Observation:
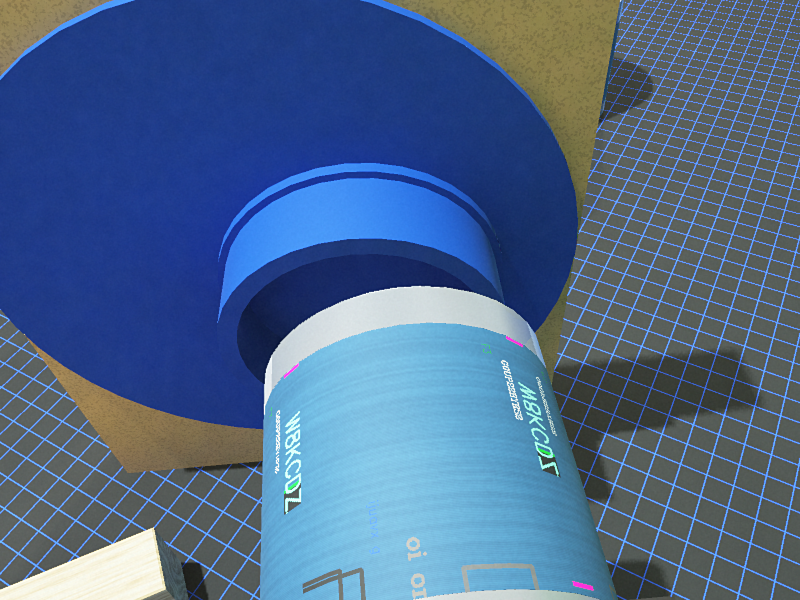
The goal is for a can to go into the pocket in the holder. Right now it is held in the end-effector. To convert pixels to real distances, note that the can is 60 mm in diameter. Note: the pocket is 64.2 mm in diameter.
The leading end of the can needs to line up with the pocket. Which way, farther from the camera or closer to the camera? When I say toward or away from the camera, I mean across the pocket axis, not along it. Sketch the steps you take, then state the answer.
Leading end at x=403, y=373, pocket at x=364, y=343
Gap along the axis ≈ 21.1 mm
Pushed straight in, it lands at x=397, y=301
Its miss has a component of 39.7 px closer to the camera
Scale that way ≈ 2.57 px/mm
Offset = 39.7 / 2.57 = 15.4 mm
So: Farther

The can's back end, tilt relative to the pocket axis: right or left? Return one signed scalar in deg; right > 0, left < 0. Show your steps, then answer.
Leading end at x=403, y=373
30 mm back along its center line: x=421, y=500
If it were straight, that would be at x=414, y=501
The difference has a component of 7.1 px right
At about 5.22 px/mm, that's 7.1 / 5.22 = 1.4 mm
Its back end leans asin(1.4 / 30) = 3° that way, so its leading end points left
So: 3

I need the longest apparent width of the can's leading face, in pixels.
256 px

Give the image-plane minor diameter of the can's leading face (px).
150 px

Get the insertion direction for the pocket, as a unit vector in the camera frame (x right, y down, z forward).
[-0.07, -0.75, 0.66]

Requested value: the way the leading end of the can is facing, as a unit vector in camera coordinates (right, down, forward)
[-0.11, -0.74, 0.66]
